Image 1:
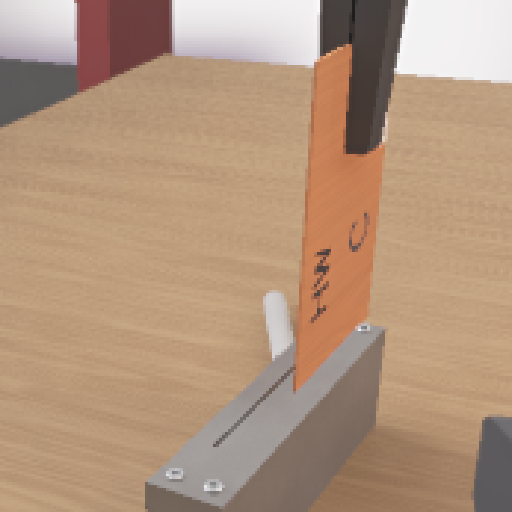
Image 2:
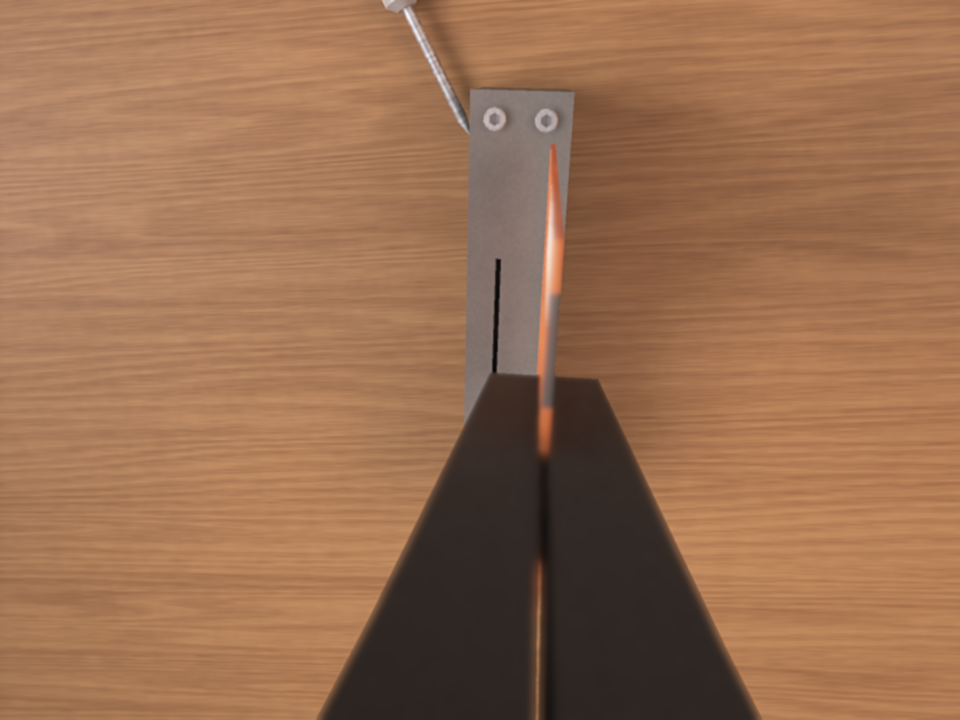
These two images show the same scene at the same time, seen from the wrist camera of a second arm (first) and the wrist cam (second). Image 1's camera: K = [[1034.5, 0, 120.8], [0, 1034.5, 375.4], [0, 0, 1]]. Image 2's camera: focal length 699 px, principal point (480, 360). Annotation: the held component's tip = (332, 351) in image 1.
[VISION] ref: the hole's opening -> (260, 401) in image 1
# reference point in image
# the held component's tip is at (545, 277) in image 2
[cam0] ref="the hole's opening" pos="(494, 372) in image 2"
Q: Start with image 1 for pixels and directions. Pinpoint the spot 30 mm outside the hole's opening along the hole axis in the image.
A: (265, 301)
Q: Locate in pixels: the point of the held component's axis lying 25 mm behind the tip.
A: (339, 270)
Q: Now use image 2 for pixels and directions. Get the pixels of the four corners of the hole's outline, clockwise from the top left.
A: (495, 263), (501, 263), (493, 469), (488, 469)
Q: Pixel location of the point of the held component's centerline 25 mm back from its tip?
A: (544, 315)
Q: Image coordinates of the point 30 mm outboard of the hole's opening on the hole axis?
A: (483, 433)
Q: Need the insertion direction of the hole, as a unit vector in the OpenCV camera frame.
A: [0.09, -0.37, 0.92]
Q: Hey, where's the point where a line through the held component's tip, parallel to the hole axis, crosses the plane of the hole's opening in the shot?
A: (545, 269)
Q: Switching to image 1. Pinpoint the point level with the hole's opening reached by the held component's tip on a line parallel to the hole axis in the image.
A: (330, 372)
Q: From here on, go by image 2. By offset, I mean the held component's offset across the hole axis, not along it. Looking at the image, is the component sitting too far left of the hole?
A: No
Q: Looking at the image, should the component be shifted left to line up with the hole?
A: Yes
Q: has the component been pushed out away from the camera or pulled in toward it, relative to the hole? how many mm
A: pulled in toward the camera, 26 mm
